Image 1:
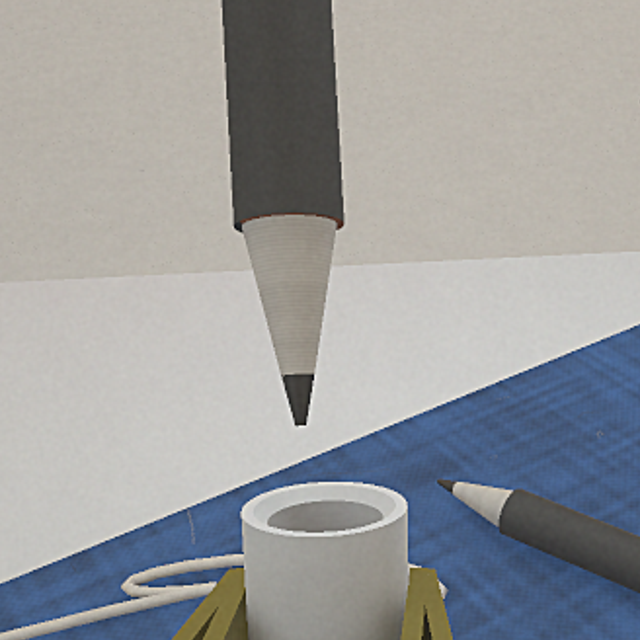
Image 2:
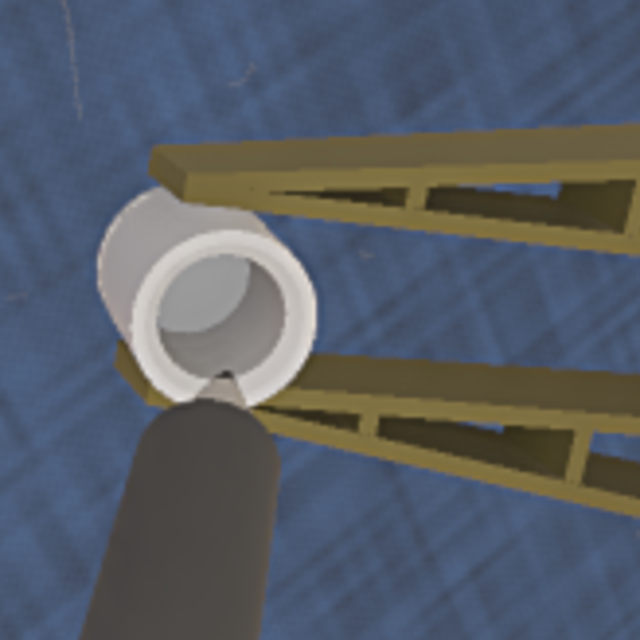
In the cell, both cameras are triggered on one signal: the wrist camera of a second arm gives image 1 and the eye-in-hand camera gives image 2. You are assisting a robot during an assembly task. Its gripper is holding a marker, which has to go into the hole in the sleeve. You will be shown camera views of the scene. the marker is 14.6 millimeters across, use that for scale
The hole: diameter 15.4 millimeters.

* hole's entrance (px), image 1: (325, 507)
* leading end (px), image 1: (300, 425)
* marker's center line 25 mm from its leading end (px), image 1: (290, 238)
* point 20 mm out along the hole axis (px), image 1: (319, 360)
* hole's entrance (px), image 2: (225, 322)
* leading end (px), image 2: (226, 376)
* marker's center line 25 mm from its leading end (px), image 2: (208, 460)
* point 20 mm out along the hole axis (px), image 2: (266, 378)
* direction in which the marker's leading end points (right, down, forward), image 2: [0.02, -0.35, 0.94]
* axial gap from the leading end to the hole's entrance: 10.8 mm
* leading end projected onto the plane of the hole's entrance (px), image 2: (205, 346)
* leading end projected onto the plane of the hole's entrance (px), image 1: (304, 502)
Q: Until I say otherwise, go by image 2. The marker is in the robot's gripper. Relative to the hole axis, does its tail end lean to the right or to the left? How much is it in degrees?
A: 17° left
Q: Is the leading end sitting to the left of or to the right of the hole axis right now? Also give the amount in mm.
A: 2.3 mm left
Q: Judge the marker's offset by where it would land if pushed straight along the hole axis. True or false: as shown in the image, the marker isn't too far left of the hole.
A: False
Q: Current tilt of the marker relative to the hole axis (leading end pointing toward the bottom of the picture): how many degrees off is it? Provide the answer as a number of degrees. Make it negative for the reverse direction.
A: 0
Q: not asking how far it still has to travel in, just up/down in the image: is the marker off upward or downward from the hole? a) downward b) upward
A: a
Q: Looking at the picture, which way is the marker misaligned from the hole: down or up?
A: Down
